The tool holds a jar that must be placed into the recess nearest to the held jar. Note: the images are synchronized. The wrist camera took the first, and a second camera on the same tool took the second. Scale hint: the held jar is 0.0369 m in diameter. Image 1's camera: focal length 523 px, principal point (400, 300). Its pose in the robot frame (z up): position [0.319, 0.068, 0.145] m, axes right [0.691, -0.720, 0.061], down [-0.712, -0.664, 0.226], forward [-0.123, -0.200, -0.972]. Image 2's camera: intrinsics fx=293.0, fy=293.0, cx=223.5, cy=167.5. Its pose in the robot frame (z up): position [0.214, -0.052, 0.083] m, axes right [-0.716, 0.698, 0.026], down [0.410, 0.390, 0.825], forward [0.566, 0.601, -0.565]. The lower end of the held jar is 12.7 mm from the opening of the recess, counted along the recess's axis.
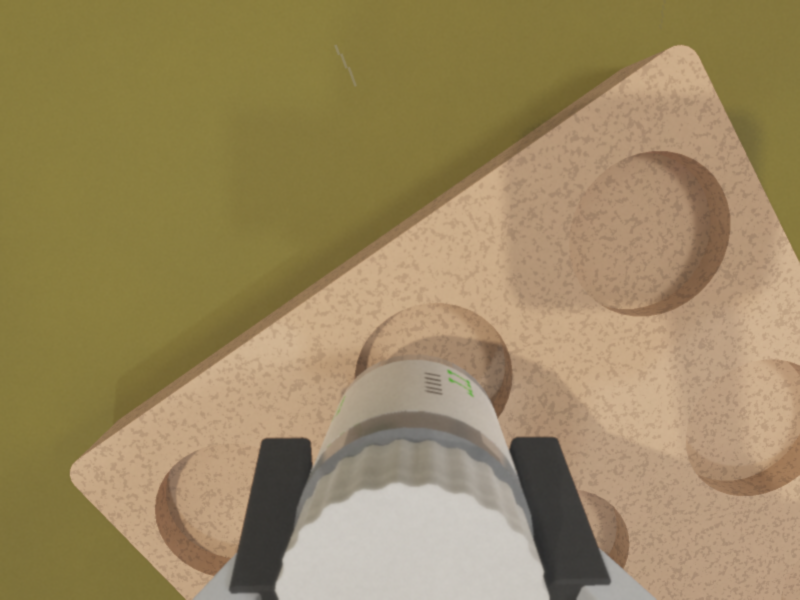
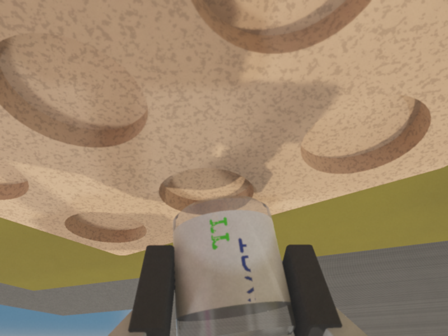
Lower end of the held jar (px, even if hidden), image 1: (415, 429)
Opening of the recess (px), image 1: (434, 380)
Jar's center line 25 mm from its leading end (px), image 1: (413, 487)
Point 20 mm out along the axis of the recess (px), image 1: (445, 415)
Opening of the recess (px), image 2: (206, 194)
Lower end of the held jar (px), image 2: (221, 214)
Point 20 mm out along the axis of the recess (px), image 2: (206, 239)
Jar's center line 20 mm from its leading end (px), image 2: (228, 268)
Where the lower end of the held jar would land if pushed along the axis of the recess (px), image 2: (220, 186)
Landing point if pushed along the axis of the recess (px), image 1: (410, 405)

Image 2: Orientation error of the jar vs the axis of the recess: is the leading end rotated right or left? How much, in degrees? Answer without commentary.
5.7 degrees left

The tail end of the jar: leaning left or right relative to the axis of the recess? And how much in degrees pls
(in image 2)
5.7 degrees right

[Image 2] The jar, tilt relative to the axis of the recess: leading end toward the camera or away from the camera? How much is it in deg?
2.7 degrees toward

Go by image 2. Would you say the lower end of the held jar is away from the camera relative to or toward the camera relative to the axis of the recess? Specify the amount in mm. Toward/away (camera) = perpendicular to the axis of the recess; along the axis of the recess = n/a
6.7 mm toward

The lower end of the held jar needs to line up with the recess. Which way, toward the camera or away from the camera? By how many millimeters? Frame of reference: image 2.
6.7 mm away
